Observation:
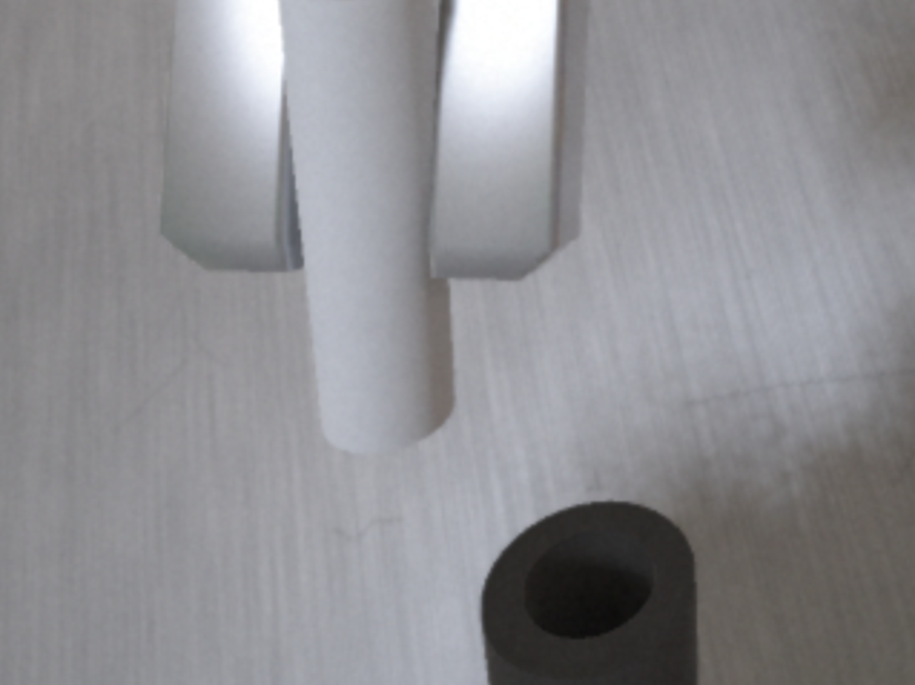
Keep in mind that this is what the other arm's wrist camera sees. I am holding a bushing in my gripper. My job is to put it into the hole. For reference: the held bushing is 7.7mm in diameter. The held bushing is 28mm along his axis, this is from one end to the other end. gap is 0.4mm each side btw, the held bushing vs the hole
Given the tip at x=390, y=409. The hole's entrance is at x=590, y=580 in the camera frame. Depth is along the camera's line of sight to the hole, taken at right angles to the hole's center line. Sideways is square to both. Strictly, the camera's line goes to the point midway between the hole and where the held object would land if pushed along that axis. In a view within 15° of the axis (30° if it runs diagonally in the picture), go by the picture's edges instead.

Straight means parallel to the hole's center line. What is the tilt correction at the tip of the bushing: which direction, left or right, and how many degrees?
Right, 3°
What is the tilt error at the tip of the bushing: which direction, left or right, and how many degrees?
Left, 3°
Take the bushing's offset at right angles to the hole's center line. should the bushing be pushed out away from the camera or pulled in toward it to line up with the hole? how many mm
pulled in toward the camera, 6.0 mm
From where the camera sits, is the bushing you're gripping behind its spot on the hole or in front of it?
Behind
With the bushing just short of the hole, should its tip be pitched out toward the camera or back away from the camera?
Out toward the camera
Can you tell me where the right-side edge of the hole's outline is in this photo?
x=653, y=561
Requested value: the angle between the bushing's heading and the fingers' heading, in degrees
21 deg
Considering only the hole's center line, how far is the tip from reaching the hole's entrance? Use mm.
12.0 mm
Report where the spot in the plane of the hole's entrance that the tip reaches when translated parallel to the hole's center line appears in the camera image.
x=411, y=558
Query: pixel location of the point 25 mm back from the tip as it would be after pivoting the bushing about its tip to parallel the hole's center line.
x=335, y=30
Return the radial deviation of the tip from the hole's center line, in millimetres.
12.4 mm
